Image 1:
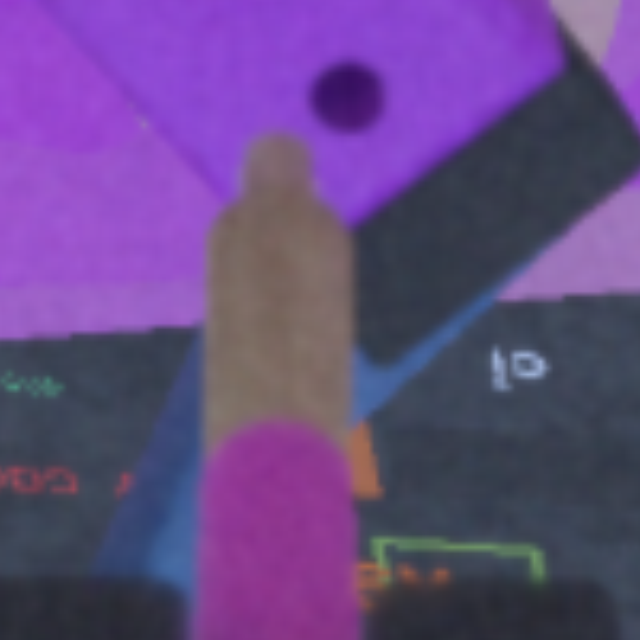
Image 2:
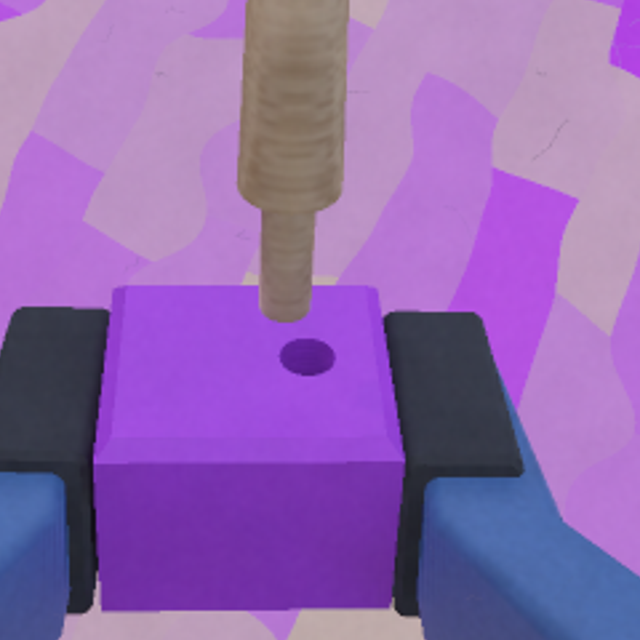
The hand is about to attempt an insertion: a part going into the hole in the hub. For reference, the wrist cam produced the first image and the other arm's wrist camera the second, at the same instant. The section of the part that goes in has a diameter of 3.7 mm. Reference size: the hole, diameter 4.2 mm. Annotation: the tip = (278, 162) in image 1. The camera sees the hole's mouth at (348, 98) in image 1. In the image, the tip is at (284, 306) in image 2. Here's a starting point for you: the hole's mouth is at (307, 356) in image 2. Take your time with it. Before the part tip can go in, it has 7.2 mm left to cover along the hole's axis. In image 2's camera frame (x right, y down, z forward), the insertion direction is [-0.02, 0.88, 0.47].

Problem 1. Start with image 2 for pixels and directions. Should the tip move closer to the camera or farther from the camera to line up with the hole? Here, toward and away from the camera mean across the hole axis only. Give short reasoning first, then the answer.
Image 2: tip at (284, 306), hole at (307, 356)
Image 1: tip at (278, 162), hole at (348, 98)
Let g be the gap along the axis, d the offset away from image 2's camera, and s the offset to the right in image 2
s ≈ -1.8 mm
In image 2 it looks 3.3 mm out along the axis: 0.75 g + 0.66 d + 0.01 s = 3.3
In image 1 it looks 3.1 mm out along the axis: 0.4 g - 0.5 d + 0.77 s = 3.1
Solving: g = 7.2 mm, d = -3.2 mm
Final answer: Farther
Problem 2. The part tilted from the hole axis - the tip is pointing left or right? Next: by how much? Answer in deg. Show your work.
Tip at (284, 306)
20 mm back along its center line: (295, 54)
If it were straight, that would be at (293, 54)
The difference has a component of 2.0 px right
At about 16.0 px/mm, that's 2.0 / 16.0 = 0.1 mm
Its tail end leans asin(0.1 / 20) = 0° that way
Final answer: 0 deg
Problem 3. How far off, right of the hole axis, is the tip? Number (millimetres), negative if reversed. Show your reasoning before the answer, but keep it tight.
Tip at (284, 306), hole at (307, 356)
Gap along the axis ≈ 7.2 mm
Pushed straight in, it lands at (281, 385)
Its miss has a component of 24.3 px left
Scale that way ≈ 13.68 px/mm
Offset = 24.3 / 13.68 = 1.8 mm
Final answer: -1.8
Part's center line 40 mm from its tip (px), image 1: (277, 597)
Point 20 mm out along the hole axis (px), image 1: (354, 269)
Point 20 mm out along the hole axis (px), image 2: (317, 126)
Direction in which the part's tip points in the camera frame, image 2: [-0.03, 0.88, 0.47]
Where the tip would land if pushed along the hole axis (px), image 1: (278, 104)
